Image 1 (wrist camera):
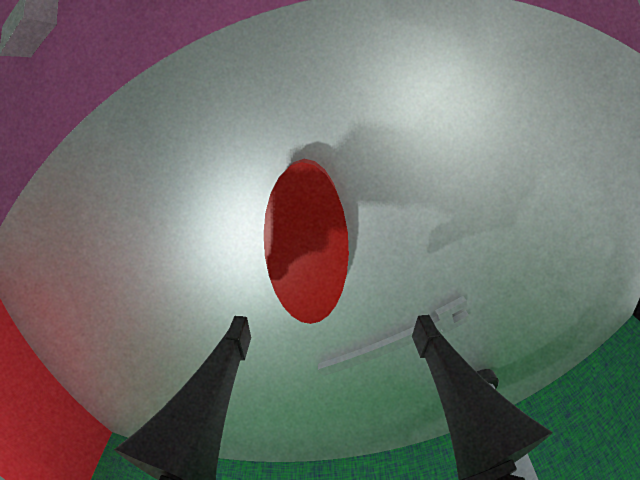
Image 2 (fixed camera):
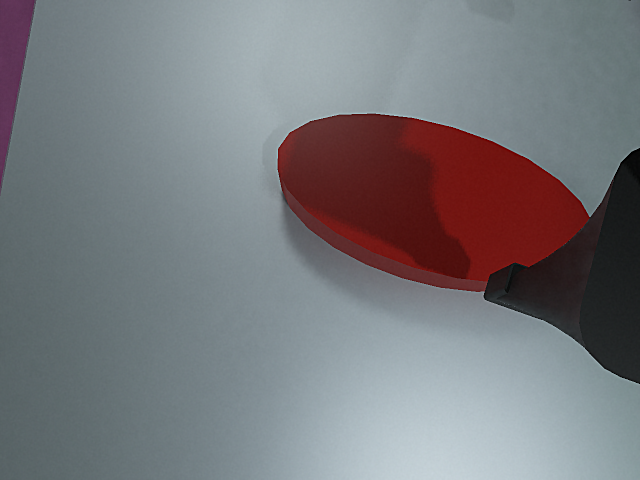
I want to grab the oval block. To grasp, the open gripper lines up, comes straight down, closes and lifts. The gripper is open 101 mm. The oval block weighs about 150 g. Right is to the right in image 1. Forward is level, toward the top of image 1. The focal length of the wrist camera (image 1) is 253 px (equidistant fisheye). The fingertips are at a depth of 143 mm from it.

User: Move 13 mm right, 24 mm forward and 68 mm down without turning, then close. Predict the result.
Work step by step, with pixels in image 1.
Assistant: Open fingertips: (281, 245) and (407, 246)
Their height above the table: 7 mm
Way in: a finger hits the oval block at (265, 246).
Answer: A finger hits the oval block on the way in.

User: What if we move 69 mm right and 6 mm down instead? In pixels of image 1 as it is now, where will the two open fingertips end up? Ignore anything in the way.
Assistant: (362, 321) and (494, 310)

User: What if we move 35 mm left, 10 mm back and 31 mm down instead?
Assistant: (216, 306) and (353, 310)

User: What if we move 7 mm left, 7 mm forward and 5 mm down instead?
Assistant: (238, 312) and (403, 313)

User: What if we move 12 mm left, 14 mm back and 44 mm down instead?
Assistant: (249, 301) and (379, 303)
